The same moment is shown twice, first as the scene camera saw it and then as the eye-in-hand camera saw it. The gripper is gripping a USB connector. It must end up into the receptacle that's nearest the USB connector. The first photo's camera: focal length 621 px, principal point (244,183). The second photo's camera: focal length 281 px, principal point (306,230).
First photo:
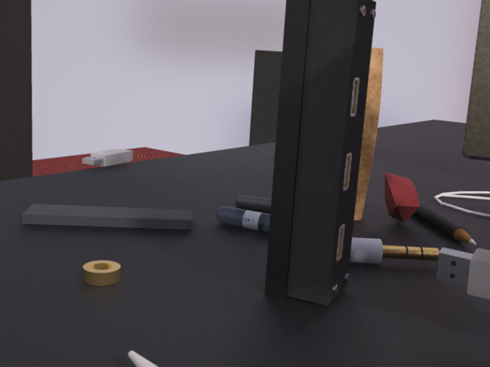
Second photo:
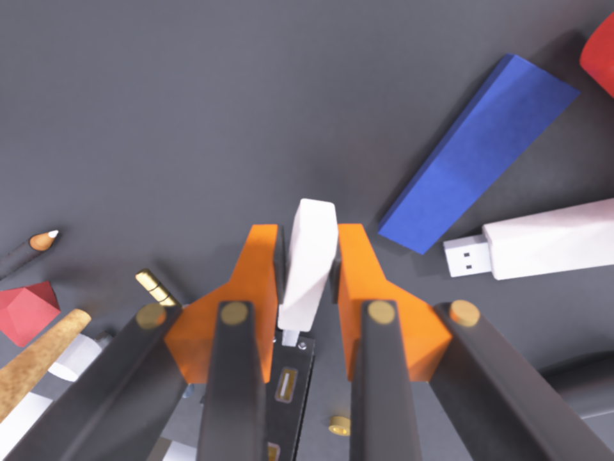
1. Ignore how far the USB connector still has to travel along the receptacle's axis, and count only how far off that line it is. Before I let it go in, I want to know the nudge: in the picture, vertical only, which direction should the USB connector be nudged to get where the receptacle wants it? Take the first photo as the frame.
Up
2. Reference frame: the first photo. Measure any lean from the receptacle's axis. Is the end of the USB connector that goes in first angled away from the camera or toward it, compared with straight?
away
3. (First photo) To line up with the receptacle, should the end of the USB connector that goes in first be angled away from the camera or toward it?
toward
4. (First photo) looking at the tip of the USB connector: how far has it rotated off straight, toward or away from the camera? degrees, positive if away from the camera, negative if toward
+6°
